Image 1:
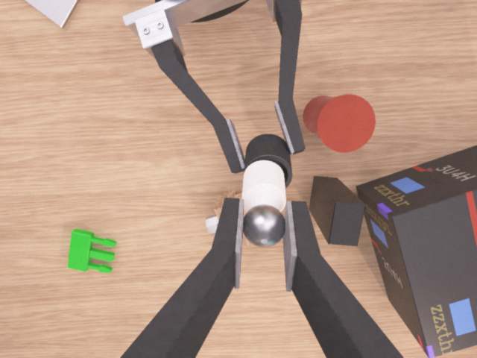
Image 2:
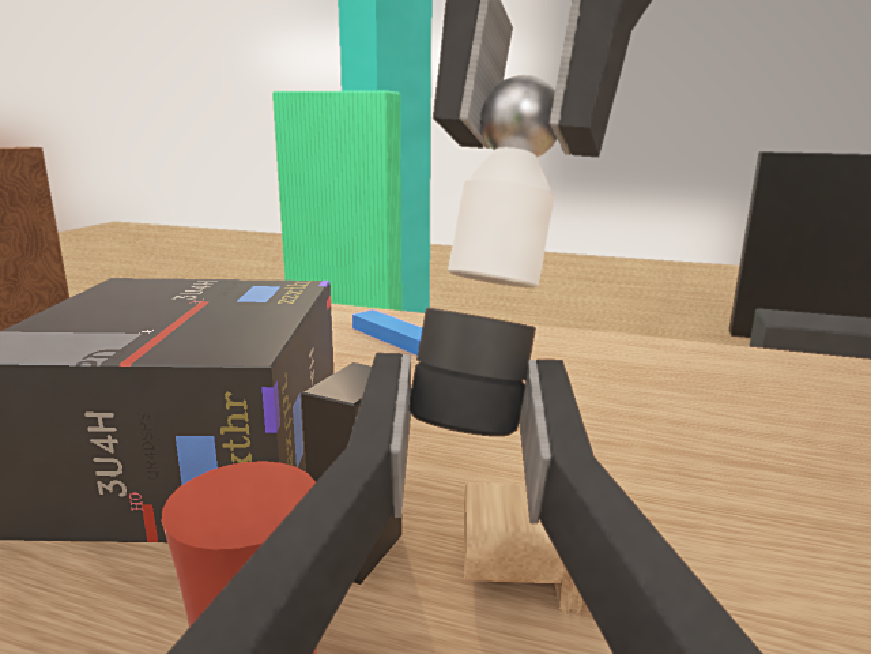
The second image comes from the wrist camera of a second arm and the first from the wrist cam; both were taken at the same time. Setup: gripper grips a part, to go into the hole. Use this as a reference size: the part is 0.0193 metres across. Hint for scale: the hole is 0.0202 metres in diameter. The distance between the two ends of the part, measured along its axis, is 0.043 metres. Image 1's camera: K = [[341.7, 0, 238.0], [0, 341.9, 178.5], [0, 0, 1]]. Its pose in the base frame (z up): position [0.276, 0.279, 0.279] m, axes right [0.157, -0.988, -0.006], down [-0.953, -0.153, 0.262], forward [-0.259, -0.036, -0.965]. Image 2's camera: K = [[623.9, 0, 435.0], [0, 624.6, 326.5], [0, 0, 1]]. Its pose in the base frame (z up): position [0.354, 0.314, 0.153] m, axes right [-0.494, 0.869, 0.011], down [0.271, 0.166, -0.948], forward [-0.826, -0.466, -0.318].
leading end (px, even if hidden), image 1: x=263, y=177
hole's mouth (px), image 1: x=268, y=176
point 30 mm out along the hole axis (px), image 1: x=268, y=214
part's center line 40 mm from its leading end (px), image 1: x=264, y=235
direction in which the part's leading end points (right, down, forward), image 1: [0.06, -0.57, 0.82]
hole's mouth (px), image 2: x=480, y=316
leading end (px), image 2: x=492, y=280
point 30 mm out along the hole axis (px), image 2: x=505, y=182
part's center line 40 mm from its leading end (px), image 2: x=526, y=93
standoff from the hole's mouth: 8 mm
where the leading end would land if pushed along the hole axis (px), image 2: x=485, y=317
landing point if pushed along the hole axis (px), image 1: x=263, y=168
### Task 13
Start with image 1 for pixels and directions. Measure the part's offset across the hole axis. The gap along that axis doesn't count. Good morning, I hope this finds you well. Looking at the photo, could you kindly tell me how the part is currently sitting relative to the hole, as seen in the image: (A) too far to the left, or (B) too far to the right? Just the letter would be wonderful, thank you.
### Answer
A
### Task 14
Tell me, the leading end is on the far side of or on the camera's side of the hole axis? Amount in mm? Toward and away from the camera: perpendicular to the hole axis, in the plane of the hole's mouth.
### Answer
camera's side, 5 mm
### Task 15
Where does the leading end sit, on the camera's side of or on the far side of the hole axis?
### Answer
camera's side
